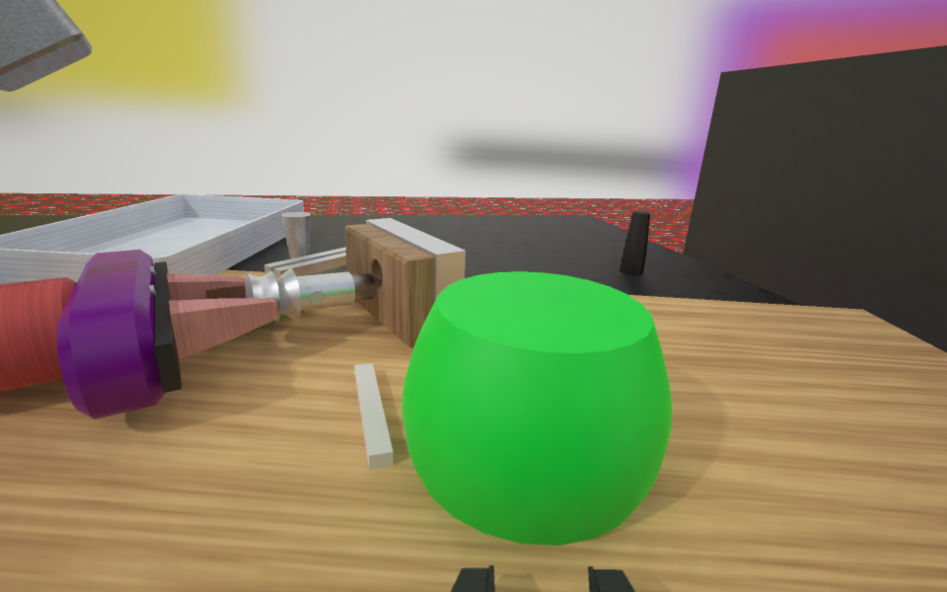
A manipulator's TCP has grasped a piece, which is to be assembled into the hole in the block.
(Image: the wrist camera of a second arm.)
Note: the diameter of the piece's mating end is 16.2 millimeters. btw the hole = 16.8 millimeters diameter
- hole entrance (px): [376, 273]
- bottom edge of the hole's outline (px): [378, 287]
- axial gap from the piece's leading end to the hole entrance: 1.7 mm
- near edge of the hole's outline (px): [381, 272]
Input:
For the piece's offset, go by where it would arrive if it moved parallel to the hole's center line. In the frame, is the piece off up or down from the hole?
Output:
down
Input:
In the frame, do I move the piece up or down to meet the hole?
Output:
up
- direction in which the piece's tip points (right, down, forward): [0.83, -0.12, 0.55]
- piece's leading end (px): [370, 285]
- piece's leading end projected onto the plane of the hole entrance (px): [373, 285]
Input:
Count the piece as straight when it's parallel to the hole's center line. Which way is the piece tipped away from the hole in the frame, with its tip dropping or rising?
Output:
dropping
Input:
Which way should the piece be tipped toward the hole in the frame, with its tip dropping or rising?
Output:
rising
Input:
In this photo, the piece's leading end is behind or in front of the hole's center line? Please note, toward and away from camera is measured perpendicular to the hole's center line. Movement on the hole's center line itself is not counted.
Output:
behind
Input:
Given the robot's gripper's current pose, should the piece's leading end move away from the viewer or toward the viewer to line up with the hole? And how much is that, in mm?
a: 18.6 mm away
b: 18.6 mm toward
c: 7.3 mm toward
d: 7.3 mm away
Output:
c
